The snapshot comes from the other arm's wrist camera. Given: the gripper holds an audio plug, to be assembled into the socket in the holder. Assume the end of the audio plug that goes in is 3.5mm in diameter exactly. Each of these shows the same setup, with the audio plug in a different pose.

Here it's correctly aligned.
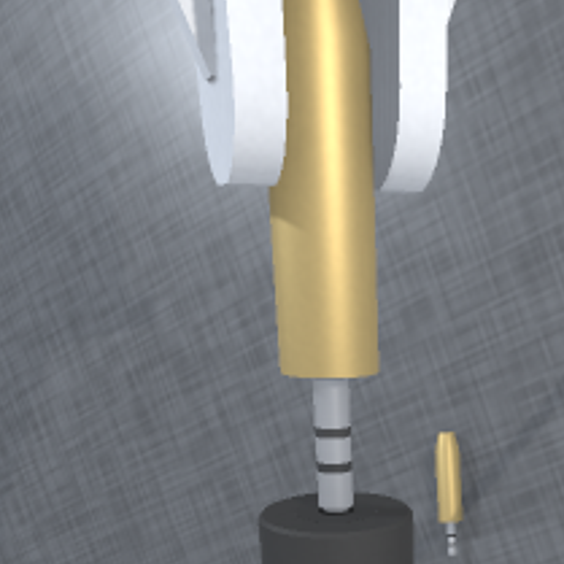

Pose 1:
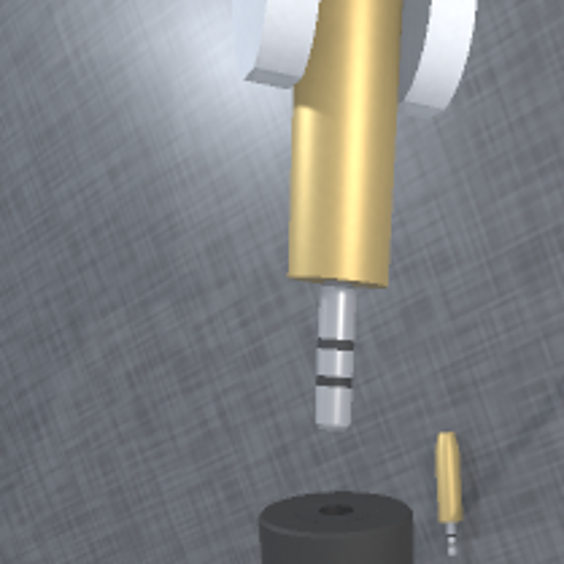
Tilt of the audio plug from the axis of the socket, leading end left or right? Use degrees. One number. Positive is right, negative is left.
-5

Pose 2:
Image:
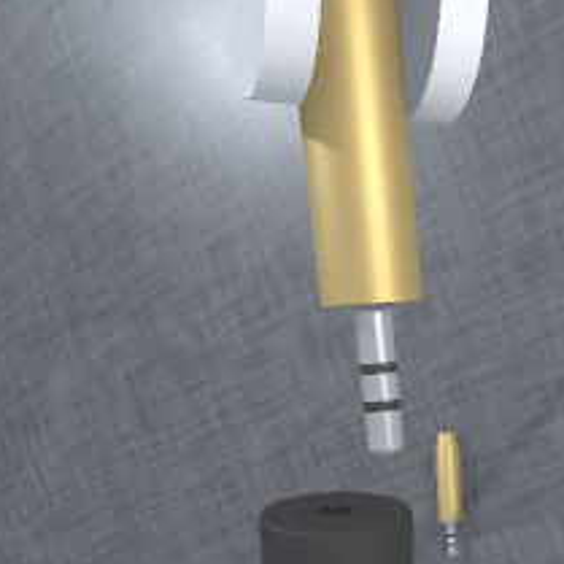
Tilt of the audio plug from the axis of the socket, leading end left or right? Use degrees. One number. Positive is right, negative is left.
4

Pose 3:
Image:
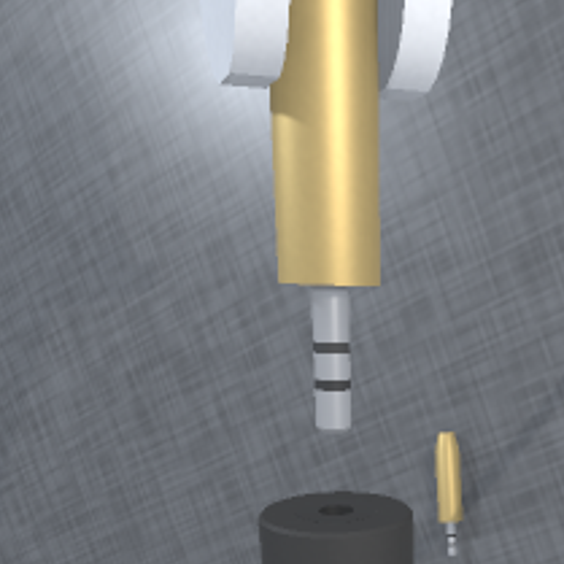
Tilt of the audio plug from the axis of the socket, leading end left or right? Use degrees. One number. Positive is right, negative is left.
-1

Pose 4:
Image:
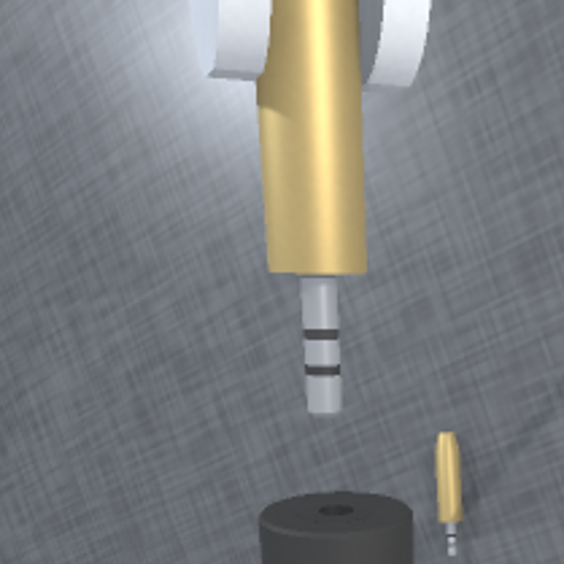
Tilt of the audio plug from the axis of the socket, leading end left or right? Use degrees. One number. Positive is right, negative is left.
0

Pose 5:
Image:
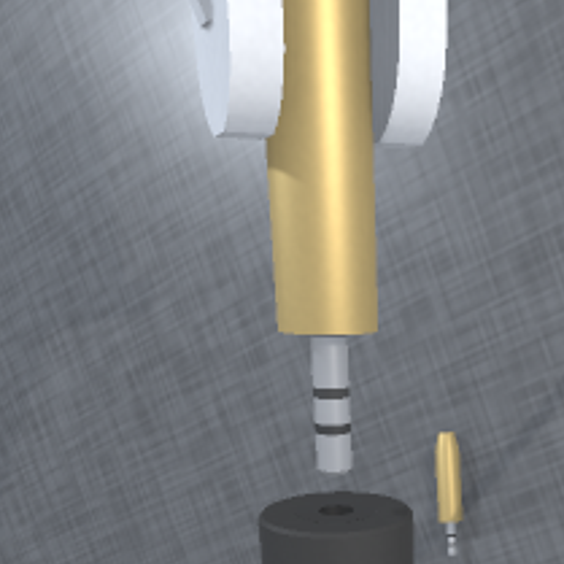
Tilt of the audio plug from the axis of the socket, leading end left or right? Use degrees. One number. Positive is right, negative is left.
0

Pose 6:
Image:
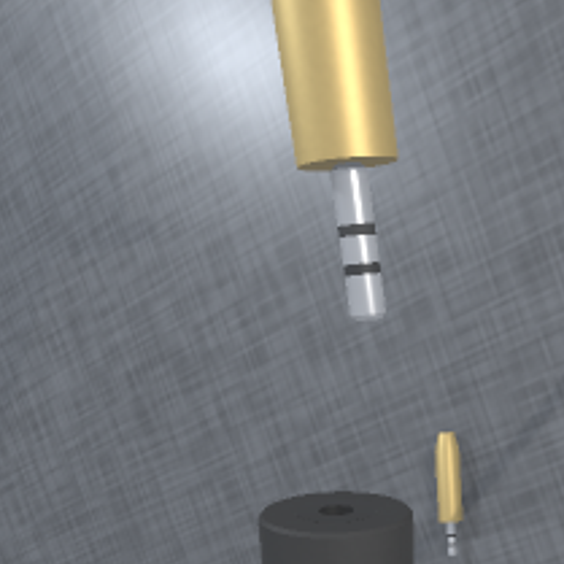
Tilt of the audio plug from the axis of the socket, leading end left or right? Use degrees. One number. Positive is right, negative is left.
6
